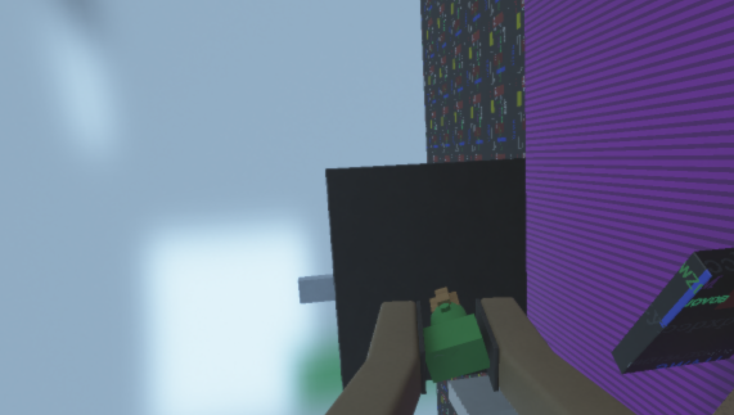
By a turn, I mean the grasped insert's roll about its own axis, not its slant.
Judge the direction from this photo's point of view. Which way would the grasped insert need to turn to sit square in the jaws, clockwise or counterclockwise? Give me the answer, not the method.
clockwise
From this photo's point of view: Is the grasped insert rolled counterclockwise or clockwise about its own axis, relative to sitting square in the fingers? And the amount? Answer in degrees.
counterclockwise, 15 degrees
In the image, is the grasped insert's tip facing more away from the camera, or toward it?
away
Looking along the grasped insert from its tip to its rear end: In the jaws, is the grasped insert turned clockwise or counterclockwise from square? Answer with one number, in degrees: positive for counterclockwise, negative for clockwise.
-15
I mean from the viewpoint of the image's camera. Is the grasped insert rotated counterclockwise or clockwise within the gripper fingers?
counterclockwise
